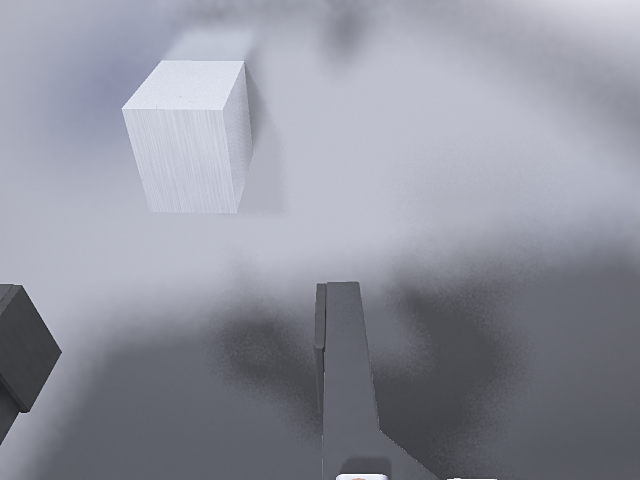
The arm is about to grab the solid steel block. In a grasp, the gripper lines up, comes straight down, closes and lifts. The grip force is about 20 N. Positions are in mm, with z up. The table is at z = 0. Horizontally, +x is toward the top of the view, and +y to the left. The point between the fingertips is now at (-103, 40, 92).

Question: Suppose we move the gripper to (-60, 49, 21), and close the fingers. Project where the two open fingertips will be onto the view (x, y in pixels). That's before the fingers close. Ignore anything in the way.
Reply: (77, 22) and (293, 16)

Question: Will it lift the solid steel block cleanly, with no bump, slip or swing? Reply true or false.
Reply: false
